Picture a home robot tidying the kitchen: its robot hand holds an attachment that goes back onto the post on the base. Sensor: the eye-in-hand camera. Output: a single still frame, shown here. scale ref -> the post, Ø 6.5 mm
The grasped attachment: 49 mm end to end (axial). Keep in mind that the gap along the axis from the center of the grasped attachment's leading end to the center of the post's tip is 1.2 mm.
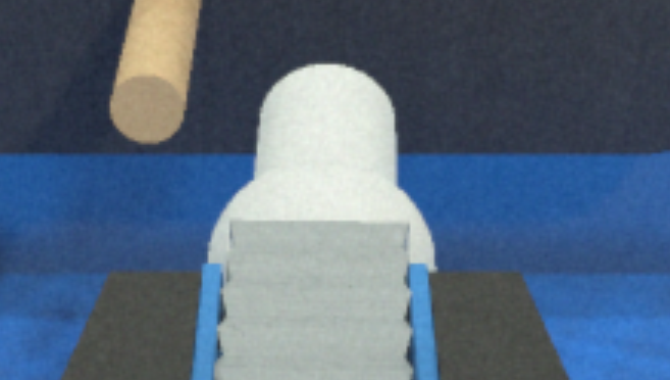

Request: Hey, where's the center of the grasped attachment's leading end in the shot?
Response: (327, 123)
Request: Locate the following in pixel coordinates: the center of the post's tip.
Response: (147, 109)
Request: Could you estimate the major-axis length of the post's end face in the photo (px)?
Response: 74
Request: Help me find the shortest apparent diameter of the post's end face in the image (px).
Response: 68
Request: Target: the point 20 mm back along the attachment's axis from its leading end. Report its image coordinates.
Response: (322, 249)
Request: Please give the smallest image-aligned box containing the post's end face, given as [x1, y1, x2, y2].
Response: [110, 74, 183, 142]
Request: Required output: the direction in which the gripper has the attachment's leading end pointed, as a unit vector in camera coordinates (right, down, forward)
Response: [0.03, -0.61, 0.79]
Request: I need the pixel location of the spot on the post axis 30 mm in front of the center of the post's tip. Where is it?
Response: (116, 270)
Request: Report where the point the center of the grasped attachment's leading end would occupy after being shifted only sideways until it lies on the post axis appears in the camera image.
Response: (146, 114)
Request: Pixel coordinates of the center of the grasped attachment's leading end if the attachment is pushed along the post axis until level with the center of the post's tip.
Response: (327, 117)
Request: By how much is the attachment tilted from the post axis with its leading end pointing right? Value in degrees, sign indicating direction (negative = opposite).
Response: 1
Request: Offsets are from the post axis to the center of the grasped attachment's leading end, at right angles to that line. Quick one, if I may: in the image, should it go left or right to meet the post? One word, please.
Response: left
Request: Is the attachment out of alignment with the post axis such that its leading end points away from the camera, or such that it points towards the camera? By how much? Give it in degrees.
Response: 6 deg towards
